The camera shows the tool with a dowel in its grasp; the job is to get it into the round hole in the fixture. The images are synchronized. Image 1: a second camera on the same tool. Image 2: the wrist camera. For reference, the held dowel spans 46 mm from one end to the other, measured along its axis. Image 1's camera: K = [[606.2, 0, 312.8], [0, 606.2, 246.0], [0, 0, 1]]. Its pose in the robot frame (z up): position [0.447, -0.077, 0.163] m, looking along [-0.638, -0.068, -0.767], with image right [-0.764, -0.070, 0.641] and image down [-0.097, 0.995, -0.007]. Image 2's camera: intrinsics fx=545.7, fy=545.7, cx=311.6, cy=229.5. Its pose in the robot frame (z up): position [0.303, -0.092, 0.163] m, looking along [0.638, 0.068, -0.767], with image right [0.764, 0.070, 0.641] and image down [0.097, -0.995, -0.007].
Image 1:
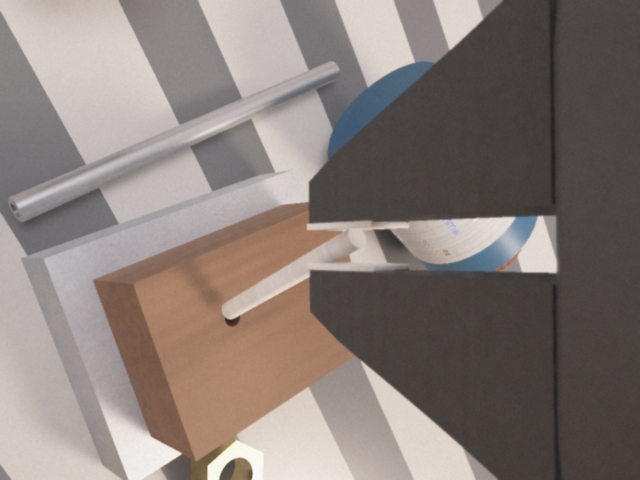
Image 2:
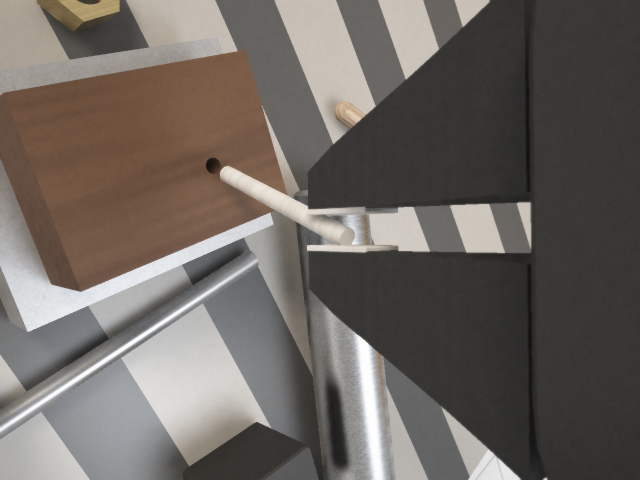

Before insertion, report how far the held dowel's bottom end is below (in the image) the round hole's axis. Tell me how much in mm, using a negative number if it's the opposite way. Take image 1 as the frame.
-1.6
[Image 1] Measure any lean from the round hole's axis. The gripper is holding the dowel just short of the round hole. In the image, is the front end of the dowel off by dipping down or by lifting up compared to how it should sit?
down
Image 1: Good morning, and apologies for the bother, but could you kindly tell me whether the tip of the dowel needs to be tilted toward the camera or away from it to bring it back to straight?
Toward
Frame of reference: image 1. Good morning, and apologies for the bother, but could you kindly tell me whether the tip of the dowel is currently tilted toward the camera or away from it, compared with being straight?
Away
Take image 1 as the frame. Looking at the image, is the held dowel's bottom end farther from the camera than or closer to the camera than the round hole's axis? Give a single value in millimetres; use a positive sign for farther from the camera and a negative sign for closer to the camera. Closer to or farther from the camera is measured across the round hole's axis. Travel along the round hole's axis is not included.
-2.8
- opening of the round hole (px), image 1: [232, 317]
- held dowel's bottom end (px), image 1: [229, 310]
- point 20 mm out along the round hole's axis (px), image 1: [284, 325]
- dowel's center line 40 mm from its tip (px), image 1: [337, 248]
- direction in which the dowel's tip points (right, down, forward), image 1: [-0.59, 0.36, 0.73]
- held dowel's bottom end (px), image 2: [226, 173]
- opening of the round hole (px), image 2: [213, 165]
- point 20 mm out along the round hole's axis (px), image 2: [258, 157]
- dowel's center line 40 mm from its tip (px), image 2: [328, 228]
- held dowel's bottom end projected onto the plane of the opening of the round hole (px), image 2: [221, 174]
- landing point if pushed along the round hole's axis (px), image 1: [223, 309]
